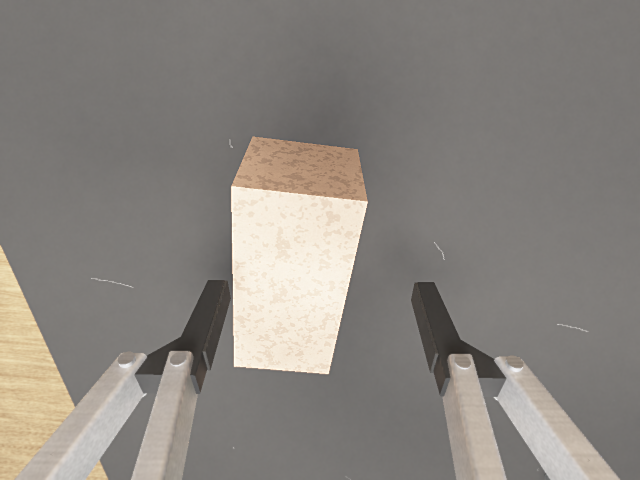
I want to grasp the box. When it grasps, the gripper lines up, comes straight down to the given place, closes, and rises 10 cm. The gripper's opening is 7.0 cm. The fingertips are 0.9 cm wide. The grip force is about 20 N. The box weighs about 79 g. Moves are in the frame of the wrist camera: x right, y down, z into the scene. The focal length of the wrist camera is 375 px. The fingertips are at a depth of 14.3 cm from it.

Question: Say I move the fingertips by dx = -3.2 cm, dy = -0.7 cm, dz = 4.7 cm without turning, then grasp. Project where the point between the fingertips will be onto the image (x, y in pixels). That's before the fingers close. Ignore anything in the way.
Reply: (257, 263)

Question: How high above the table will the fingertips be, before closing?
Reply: 3.3 cm

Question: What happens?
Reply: A finger hits the box on the way in.

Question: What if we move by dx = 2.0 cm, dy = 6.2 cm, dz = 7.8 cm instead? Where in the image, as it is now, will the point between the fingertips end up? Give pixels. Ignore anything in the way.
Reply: (354, 377)

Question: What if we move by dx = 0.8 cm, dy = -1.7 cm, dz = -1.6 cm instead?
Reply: (345, 247)

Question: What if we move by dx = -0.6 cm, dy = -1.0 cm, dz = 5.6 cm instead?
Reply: (309, 257)

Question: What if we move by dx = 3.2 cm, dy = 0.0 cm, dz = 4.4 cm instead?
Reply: (385, 278)
